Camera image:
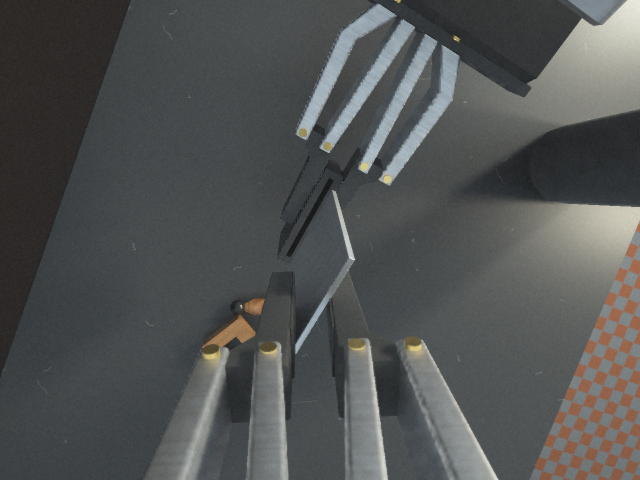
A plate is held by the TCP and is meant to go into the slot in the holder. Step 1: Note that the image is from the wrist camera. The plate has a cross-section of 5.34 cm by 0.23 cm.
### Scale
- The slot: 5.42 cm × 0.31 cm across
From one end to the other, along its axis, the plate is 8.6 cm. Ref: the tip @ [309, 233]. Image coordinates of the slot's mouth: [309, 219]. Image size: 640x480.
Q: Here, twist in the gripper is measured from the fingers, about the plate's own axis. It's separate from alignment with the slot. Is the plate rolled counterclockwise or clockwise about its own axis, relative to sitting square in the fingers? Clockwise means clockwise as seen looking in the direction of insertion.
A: Clockwise
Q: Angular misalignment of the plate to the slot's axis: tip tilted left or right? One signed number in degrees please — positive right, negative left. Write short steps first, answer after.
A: Tip at [309, 233]
50 mm back along its center line: [311, 275]
If it were straight, that would be at [310, 274]
The difference has a component of 0.4 px right
At about 2.37 px/mm, that's 0.4 / 2.37 = 0.2 mm
Its rear end leans asin(0.2 / 50) = 0° that way
So: 0
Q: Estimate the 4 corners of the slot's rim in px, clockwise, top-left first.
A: [329, 177], [334, 180], [290, 257], [285, 255]
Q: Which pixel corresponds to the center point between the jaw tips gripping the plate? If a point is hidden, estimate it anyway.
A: [310, 292]
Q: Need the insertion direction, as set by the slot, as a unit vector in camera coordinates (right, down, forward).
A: [-0.03, -0.36, 0.93]
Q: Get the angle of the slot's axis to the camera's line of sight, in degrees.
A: 18°
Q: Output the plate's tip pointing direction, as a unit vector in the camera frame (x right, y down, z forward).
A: [-0.04, -0.36, 0.93]
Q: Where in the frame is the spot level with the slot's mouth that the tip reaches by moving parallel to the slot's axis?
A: [309, 219]
